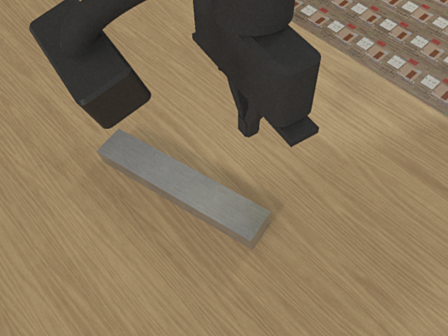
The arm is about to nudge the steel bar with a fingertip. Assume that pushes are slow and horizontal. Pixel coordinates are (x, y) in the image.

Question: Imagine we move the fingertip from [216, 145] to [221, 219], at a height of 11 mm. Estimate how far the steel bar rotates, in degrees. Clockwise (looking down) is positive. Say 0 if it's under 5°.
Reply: 17
